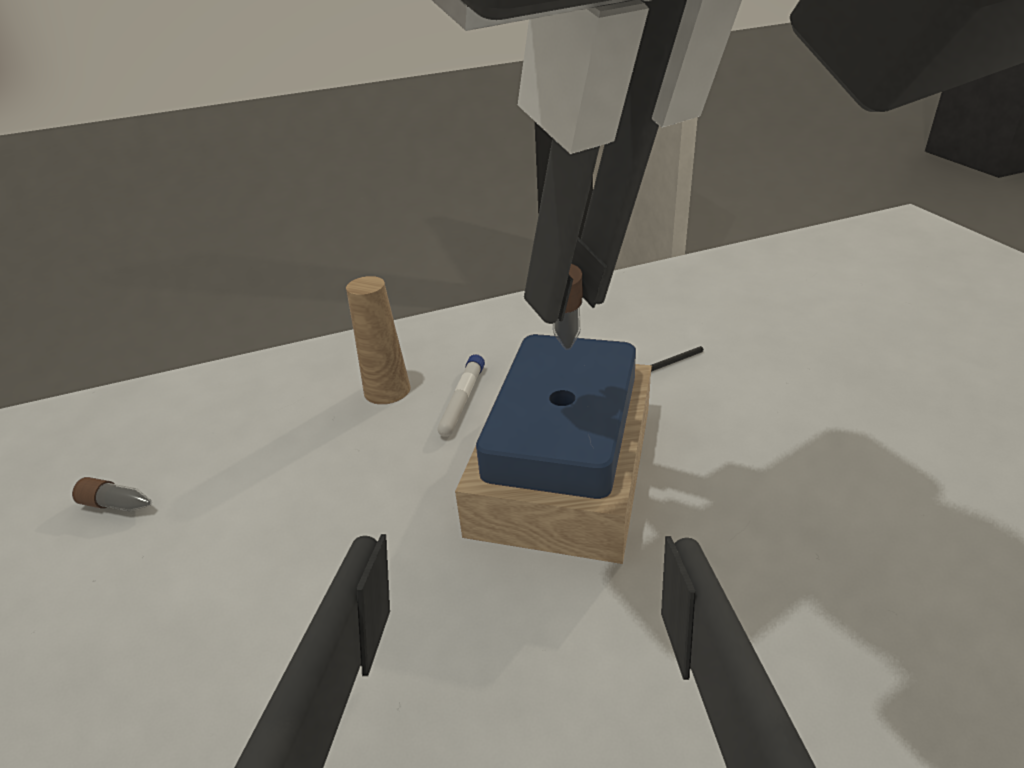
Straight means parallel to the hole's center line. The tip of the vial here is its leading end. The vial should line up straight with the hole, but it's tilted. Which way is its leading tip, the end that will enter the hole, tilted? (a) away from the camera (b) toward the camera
a

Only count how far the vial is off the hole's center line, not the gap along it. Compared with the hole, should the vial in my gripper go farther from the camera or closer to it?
It should go farther from the camera.

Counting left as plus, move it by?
3.0 mm
